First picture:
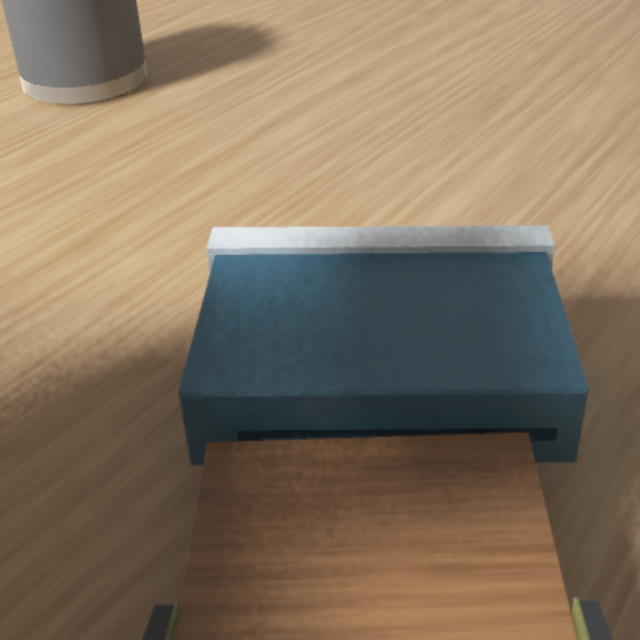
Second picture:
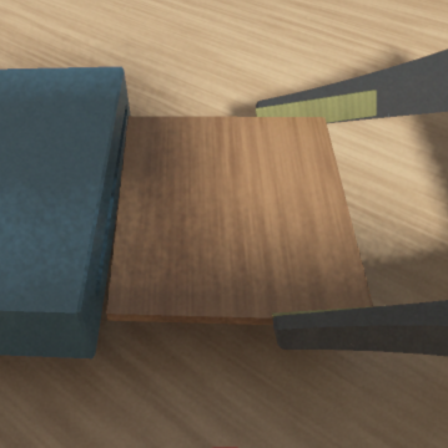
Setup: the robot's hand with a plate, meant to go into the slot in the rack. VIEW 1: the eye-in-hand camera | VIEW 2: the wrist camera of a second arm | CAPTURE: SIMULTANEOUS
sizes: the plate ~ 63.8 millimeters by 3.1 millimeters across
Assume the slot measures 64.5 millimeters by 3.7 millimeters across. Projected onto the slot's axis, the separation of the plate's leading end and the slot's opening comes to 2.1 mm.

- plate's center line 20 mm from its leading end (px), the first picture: (371, 527)
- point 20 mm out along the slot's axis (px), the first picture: (400, 516)
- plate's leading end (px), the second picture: (119, 203)
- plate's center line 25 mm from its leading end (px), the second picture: (217, 204)
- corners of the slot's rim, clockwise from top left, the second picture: (126, 103), (127, 112), (97, 299), (95, 291)
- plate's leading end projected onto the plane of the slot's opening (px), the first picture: (368, 433)

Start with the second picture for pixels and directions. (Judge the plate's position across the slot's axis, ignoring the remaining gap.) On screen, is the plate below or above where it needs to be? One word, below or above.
below

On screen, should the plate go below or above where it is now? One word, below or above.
above

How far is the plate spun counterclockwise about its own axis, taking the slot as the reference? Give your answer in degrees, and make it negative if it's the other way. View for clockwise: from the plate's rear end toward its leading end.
0
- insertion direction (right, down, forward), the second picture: [-0.99, 0.00, 0.11]
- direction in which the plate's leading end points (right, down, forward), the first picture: [-0.04, -0.57, 0.82]
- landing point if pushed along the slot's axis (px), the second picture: (110, 203)
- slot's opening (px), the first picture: (397, 435)

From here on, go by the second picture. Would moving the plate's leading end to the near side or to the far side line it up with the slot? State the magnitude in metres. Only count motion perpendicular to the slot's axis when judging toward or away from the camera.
0.0043 m to the far side

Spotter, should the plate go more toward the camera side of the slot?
No
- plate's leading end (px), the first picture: (368, 441)
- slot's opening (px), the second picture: (113, 187)
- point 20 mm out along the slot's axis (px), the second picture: (189, 187)
